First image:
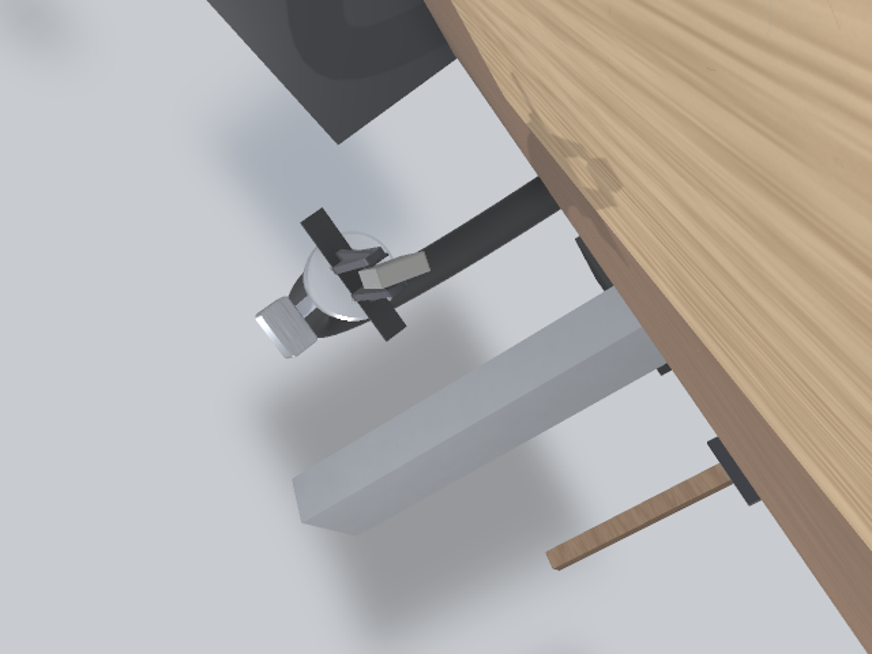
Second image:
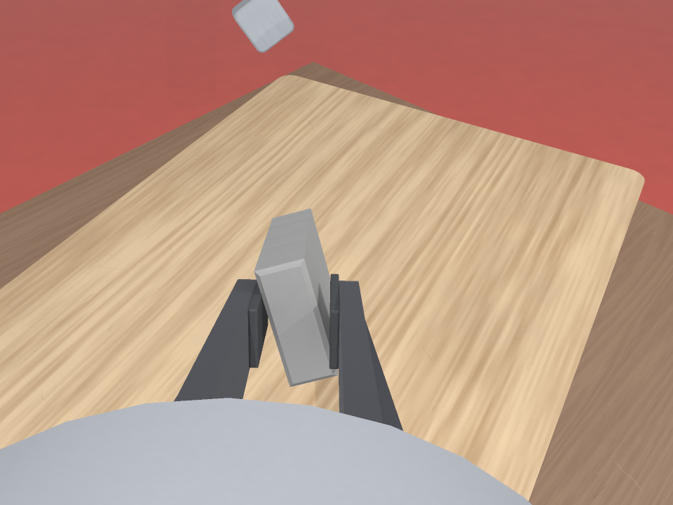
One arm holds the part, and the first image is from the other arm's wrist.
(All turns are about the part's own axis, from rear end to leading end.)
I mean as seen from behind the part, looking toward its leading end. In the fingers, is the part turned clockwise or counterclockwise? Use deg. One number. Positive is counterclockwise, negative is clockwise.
16

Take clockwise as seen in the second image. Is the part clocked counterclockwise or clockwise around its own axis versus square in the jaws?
Counterclockwise
